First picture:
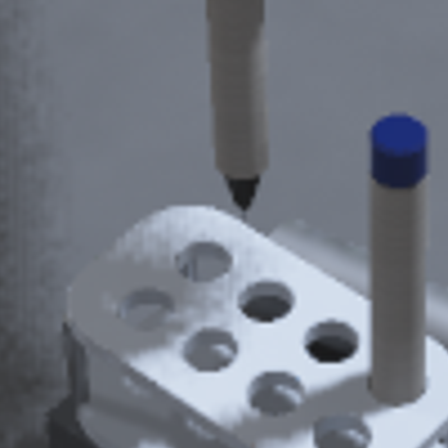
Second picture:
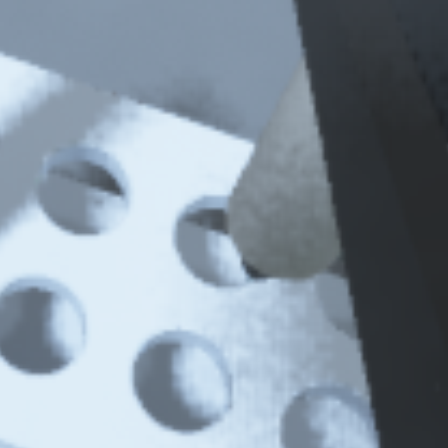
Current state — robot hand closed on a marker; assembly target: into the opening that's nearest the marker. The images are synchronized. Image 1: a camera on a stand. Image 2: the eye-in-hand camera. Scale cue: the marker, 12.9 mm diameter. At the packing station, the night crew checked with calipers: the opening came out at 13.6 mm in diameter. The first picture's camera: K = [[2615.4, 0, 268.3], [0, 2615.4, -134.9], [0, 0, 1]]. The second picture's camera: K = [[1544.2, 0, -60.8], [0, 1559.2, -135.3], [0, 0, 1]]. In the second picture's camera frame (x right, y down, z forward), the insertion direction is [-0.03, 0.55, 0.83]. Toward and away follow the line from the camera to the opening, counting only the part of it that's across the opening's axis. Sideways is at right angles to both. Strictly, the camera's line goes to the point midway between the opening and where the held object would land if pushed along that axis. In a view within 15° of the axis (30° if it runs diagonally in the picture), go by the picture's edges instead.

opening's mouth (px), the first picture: (266, 300)
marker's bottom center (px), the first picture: (244, 218)
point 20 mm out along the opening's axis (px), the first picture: (263, 243)
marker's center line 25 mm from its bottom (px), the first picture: (241, 141)
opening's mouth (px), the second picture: (183, 378)
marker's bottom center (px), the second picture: (249, 276)
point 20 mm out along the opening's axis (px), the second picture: (208, 333)
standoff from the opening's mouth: 31.0 mm
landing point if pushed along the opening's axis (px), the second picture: (205, 353)
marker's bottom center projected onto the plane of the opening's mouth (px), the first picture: (248, 306)

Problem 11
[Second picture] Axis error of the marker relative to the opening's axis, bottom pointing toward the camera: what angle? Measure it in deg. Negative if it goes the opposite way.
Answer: -1

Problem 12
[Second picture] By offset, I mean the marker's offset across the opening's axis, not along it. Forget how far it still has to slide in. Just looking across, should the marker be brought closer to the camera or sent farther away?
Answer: closer

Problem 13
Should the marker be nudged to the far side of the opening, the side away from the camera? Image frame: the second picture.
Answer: No
